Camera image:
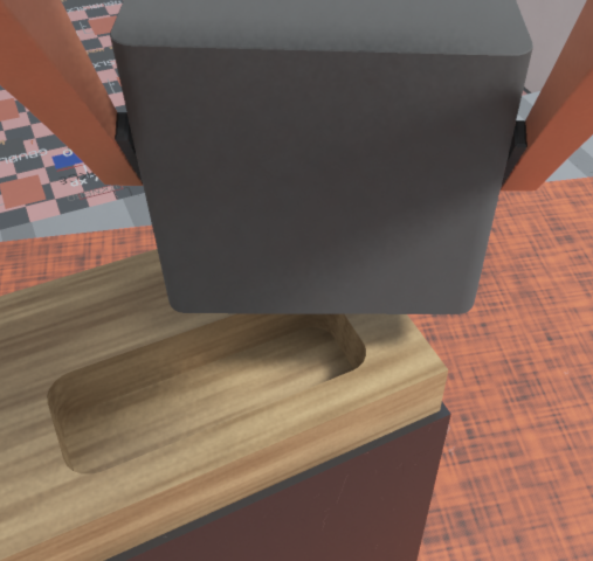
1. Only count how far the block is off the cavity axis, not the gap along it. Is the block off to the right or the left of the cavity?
It's off to the right.
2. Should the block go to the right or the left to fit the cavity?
It should go to the left.
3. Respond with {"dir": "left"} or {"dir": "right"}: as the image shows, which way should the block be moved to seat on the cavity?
{"dir": "left"}
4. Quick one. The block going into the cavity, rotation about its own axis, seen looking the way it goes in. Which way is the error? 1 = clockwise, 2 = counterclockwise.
1
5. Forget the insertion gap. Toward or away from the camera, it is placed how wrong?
Too far away from the camera
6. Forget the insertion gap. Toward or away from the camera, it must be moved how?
Toward the camera
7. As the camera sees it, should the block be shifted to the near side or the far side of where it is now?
the near side
